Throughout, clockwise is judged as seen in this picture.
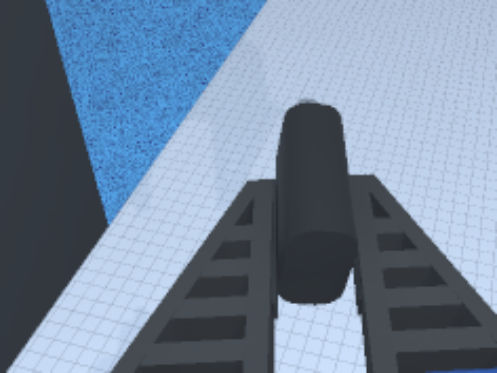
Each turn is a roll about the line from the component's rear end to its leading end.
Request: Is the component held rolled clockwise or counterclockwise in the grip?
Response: Clockwise
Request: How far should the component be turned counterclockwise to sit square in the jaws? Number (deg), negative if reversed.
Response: 11.6
